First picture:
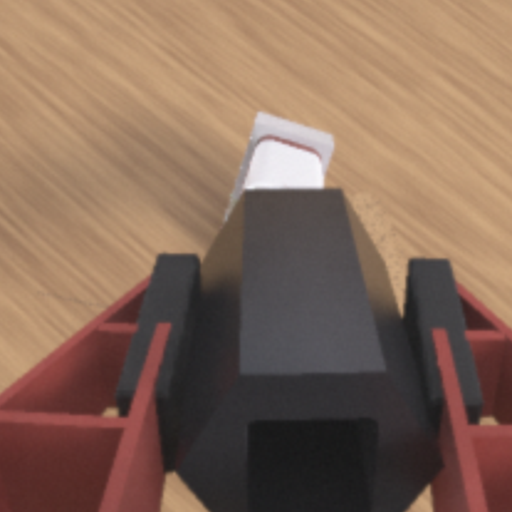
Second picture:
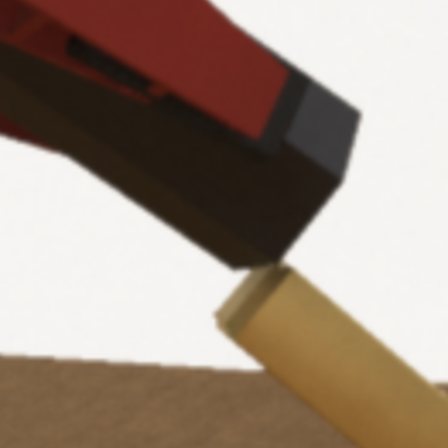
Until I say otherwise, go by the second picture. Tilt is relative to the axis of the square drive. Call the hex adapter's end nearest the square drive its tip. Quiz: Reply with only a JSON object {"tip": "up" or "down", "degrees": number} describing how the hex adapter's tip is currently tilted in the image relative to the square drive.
{"tip": "up", "degrees": 5}
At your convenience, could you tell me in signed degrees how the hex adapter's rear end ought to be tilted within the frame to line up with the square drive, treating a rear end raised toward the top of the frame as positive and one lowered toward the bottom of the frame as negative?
+5°
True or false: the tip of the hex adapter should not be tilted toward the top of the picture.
True
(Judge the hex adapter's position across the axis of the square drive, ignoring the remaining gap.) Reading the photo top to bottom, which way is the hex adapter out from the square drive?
Toward the top
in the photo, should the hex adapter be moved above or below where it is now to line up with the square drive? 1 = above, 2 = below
2
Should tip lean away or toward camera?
toward
